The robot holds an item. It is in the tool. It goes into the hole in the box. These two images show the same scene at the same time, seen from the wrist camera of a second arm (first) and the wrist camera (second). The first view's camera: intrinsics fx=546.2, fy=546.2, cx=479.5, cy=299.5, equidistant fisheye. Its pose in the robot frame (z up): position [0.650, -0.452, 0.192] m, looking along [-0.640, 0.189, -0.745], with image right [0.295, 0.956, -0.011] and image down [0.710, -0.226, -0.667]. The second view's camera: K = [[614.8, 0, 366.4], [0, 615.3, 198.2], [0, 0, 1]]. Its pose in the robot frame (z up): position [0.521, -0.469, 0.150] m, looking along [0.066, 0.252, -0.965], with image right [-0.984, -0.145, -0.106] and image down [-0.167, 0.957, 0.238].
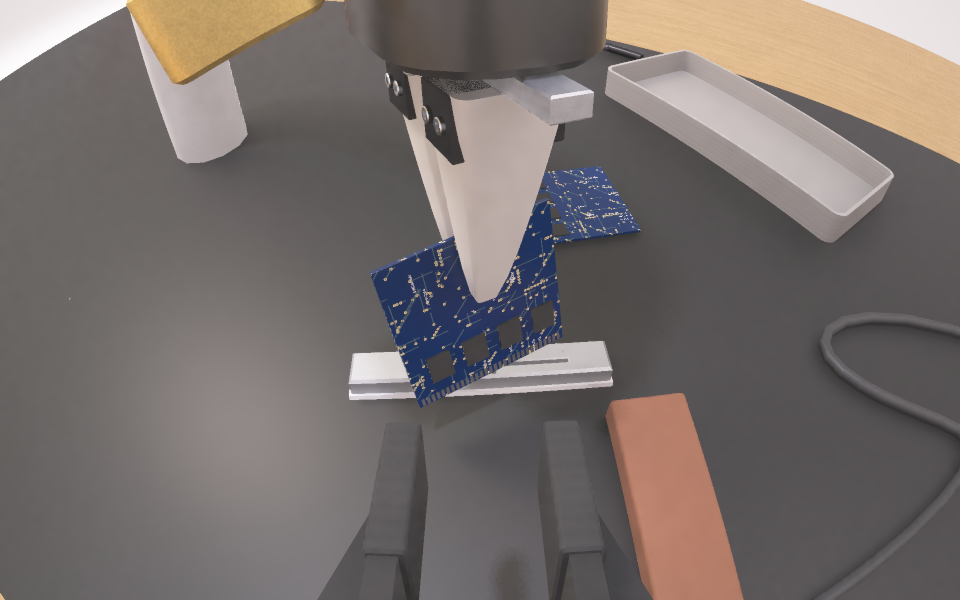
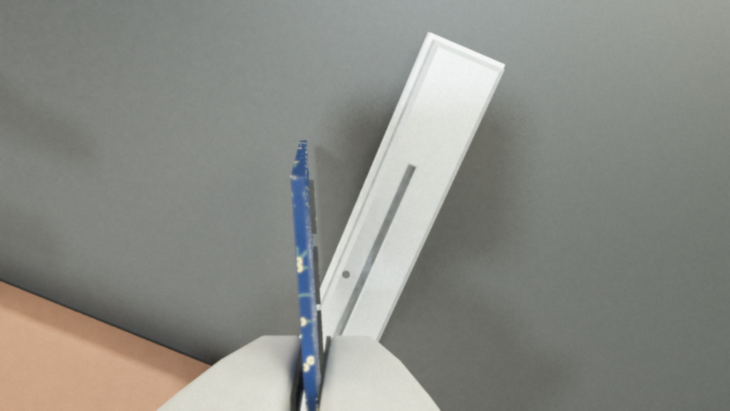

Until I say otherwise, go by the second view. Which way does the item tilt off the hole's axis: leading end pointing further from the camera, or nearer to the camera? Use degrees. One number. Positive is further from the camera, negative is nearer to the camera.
7
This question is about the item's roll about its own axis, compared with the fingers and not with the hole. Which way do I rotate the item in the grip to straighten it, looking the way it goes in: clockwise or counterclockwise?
clockwise
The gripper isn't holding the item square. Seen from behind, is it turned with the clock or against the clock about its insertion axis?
It's turned against the clock.
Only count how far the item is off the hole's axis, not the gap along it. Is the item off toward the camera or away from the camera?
toward the camera
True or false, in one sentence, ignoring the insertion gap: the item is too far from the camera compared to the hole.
False, it is not too far from the camera.
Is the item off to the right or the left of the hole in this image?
The left
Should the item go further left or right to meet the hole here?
right
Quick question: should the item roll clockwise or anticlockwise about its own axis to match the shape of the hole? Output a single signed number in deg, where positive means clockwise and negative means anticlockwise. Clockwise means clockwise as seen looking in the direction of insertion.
24
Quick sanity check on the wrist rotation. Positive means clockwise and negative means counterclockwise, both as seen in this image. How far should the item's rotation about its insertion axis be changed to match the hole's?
24°
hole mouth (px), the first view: (493, 363)
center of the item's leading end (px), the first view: (493, 370)
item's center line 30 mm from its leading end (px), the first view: (480, 311)
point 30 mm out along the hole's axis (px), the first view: (493, 310)
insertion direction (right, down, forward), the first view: [0.02, 0.74, 0.67]
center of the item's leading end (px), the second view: (311, 276)
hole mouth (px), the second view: (362, 280)
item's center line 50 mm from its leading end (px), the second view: (312, 373)
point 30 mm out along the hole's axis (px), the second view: (360, 341)
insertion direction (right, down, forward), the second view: [0.00, -0.28, 0.96]
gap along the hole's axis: 10.4 mm
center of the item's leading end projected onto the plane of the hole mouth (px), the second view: (315, 259)
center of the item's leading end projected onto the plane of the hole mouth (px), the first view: (493, 388)
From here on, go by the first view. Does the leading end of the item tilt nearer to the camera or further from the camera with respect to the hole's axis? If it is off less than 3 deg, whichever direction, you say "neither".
neither
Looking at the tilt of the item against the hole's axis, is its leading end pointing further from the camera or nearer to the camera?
nearer
